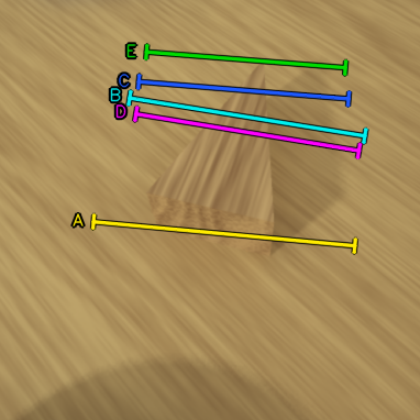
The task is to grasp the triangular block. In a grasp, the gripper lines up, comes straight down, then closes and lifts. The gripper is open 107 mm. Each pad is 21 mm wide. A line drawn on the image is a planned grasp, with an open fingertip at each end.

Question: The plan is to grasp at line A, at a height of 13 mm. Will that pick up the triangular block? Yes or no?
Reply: Yes
